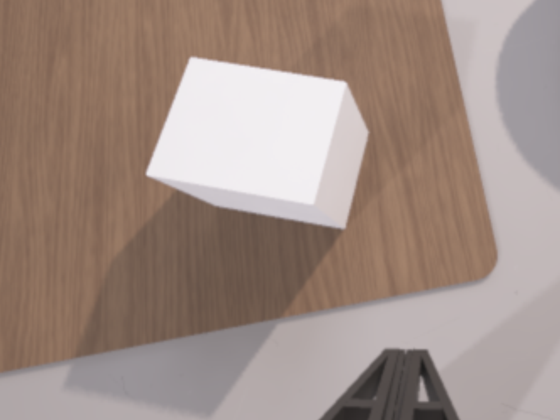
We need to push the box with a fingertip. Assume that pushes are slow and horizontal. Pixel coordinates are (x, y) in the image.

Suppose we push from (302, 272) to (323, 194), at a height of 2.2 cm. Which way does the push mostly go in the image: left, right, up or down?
up

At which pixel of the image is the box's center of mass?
(274, 150)

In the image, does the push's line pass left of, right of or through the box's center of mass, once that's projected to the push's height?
Right of it

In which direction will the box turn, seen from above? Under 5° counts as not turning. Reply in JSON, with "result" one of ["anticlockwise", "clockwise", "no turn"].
{"result": "anticlockwise"}
